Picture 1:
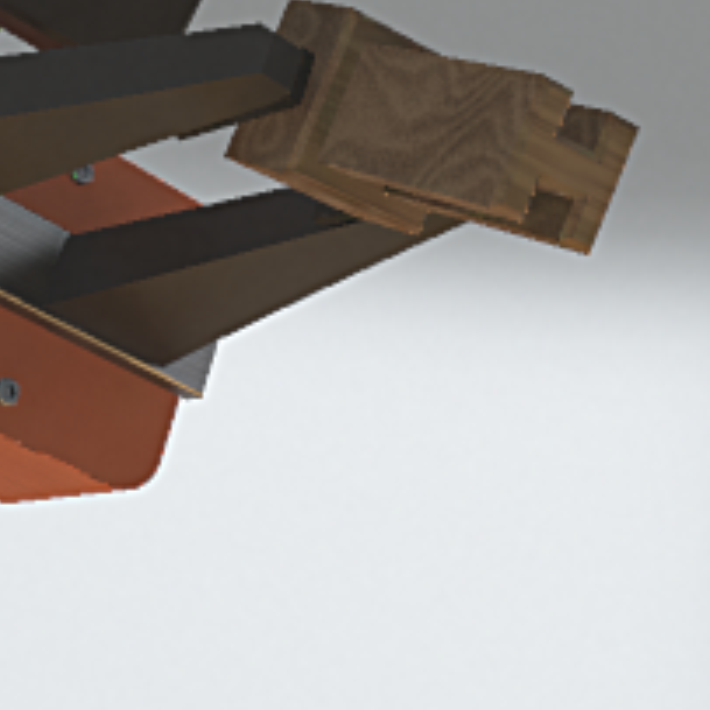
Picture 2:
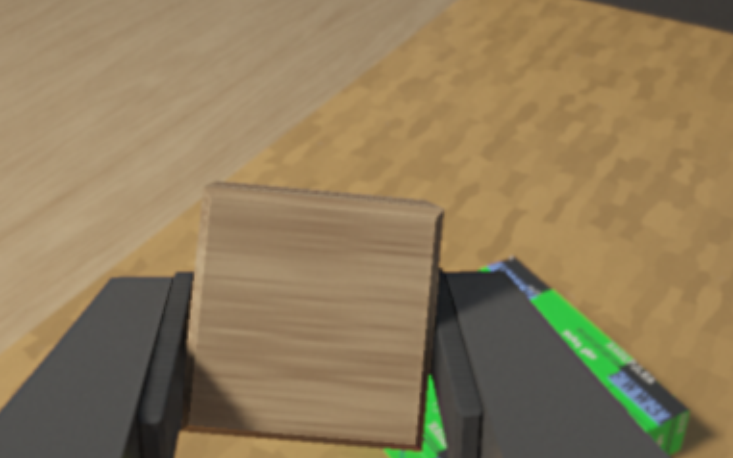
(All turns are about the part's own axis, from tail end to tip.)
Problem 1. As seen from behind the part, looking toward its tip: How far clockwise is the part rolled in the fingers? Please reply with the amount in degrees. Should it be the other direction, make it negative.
6
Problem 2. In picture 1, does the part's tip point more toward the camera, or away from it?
Toward
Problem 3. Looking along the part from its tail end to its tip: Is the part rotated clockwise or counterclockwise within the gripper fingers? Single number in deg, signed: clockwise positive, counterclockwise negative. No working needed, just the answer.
6
